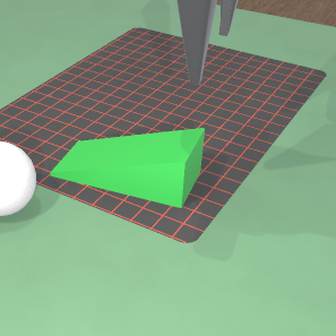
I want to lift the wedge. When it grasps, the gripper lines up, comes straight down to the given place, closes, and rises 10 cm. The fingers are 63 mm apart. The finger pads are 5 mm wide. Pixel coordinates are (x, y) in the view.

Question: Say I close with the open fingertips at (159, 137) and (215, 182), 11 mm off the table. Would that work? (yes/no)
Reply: no
